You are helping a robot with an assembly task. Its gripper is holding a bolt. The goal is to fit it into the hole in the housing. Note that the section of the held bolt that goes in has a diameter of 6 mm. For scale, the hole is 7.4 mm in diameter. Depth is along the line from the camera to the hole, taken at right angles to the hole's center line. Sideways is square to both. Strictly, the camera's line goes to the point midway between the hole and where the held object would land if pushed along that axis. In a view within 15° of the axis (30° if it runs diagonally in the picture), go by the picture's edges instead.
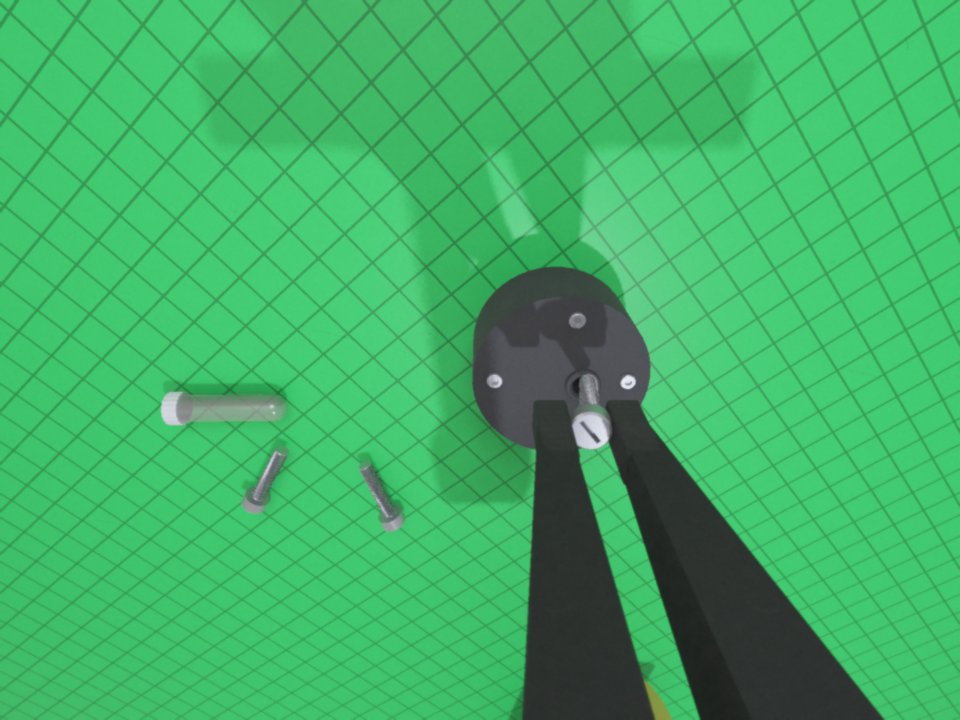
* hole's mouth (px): (583, 387)
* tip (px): (588, 382)
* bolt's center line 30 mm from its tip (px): (590, 423)
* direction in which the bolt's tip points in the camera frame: [0.17, -0.34, 0.92]
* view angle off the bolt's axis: 22.5 deg
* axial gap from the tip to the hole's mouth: 6 mm
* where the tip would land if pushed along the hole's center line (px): (585, 373)
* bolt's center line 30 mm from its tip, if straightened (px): (607, 435)
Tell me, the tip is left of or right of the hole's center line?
right
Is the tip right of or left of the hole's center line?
right
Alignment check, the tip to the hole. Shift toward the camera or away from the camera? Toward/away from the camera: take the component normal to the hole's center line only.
away
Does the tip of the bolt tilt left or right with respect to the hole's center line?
right
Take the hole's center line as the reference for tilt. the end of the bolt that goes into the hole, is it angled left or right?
right
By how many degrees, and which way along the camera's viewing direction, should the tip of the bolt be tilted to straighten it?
10.1° toward the camera
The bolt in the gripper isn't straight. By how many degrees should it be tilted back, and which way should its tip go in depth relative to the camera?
10.1°, tip toward the camera
